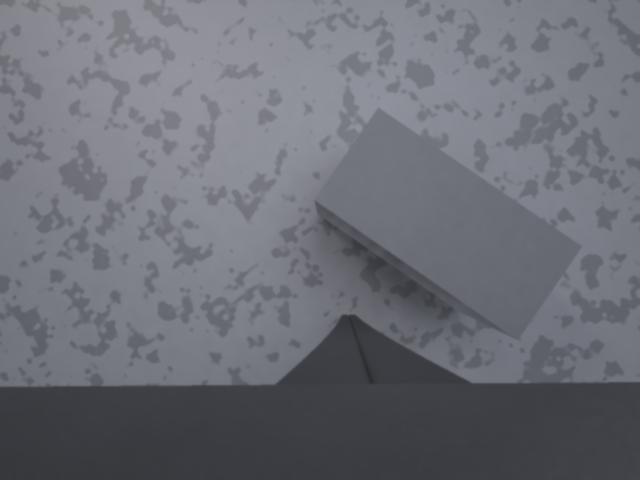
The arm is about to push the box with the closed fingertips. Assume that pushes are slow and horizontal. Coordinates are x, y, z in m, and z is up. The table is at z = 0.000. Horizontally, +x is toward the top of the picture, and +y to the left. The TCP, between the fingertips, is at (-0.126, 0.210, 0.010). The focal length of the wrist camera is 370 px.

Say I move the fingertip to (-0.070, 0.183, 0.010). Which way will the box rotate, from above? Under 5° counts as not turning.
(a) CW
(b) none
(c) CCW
a

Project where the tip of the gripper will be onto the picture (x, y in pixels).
(409, 196)

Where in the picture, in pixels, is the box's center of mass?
(425, 227)

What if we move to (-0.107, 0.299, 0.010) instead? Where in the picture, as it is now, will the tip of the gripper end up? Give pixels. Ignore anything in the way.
(147, 280)

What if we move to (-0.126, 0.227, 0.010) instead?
(309, 324)

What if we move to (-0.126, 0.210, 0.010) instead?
(348, 325)
